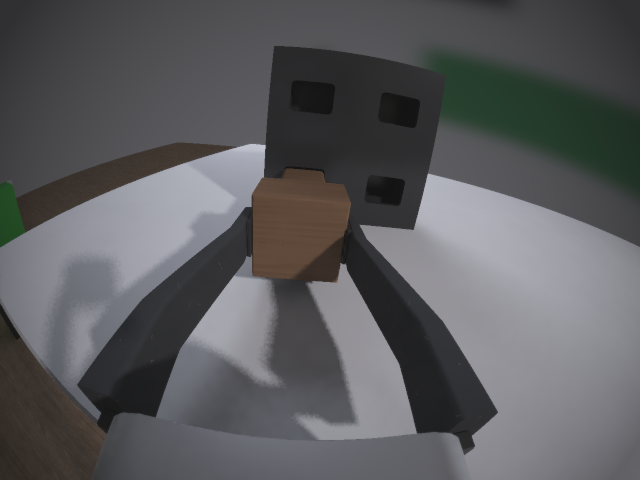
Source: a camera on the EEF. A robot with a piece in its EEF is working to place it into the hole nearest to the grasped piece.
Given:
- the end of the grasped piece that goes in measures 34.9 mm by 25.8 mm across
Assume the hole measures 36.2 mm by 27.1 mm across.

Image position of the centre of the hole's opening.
(303, 182)
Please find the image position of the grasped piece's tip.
(302, 183)
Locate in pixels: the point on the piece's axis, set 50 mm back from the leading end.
(300, 203)
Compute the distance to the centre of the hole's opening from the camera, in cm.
24.7 cm
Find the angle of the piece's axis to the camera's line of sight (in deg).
16°
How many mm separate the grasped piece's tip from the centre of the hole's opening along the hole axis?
Unclear from this far: roughly 0 to 10 mm. A closer look would settle it.
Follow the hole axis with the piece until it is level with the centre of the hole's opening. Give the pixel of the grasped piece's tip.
(302, 182)
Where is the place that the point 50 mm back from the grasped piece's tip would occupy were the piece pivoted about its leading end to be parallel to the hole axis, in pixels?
(300, 203)
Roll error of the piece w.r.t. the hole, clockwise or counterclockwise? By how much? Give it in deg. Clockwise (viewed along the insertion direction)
0°
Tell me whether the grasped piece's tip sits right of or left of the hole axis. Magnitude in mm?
0 mm
